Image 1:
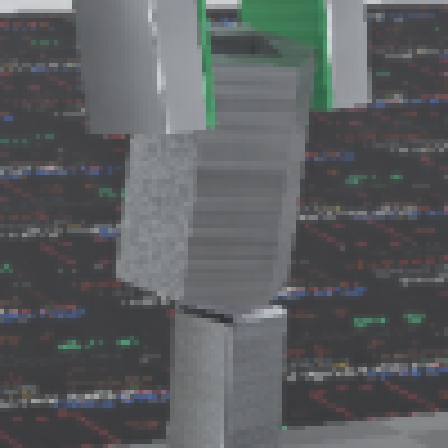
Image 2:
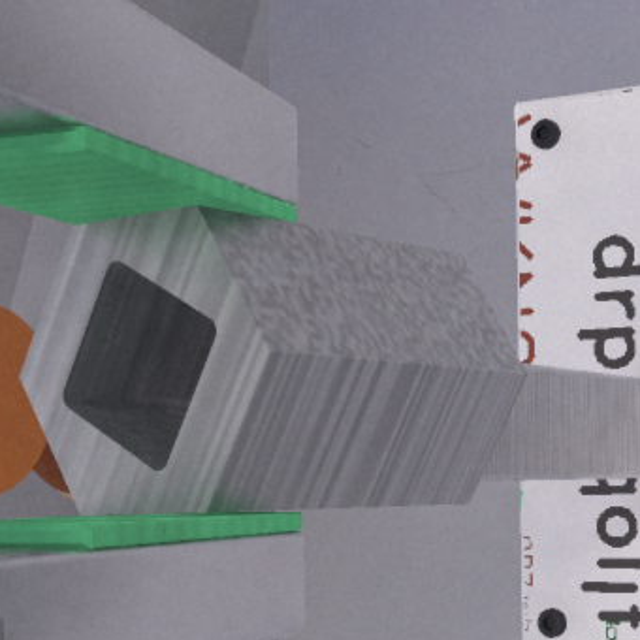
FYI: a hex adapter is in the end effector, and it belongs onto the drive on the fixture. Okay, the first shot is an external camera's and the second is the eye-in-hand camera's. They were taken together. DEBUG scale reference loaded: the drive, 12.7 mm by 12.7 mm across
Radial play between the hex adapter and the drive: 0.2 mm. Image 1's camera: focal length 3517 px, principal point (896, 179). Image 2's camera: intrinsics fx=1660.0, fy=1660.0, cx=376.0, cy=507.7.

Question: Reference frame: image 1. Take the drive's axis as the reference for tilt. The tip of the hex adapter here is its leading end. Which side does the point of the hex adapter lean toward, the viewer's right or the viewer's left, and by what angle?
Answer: The viewer's left, 4°

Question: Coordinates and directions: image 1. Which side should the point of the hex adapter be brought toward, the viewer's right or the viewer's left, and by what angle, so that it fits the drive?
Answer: The viewer's right, 4°

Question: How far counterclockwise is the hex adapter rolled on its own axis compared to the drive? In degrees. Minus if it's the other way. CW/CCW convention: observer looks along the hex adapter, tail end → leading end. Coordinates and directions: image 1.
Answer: -29

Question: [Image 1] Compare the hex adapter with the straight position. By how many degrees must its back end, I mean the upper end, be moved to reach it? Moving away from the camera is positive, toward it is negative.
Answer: +4°

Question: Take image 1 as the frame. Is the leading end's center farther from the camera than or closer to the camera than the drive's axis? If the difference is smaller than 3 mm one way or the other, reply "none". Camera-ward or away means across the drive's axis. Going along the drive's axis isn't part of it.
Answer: none

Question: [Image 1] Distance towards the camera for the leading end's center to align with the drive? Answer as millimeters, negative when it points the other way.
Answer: -0.4
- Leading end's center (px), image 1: (202, 280)
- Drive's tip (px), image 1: (230, 304)
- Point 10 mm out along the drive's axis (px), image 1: (233, 241)
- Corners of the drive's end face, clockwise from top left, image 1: (180, 303), (229, 293), (280, 306), (231, 316)
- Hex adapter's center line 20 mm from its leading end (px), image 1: (217, 156)
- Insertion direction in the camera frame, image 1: [-0.08, 0.98, 0.19]
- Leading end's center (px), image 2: (408, 384)
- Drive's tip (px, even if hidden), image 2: (402, 419)
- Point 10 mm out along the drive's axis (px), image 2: (351, 417)
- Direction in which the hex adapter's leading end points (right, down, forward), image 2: [0.59, -0.02, 0.81]
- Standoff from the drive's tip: 3.9 mm
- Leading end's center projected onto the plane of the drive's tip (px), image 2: (427, 385)
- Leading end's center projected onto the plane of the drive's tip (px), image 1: (201, 304)

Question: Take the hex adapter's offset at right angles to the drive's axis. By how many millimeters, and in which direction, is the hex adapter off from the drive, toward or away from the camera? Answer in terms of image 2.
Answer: 2.6 mm toward the camera

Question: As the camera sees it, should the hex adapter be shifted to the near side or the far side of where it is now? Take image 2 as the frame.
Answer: the far side

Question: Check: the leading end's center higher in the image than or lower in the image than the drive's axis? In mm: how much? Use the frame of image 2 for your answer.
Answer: 3.6 mm higher
